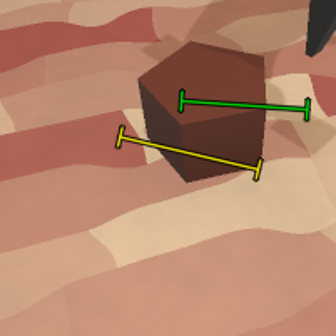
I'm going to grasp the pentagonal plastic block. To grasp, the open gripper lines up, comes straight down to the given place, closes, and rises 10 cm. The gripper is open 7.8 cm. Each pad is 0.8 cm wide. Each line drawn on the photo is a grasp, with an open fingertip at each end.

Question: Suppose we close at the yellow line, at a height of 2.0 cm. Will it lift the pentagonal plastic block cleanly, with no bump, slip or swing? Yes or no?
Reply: No
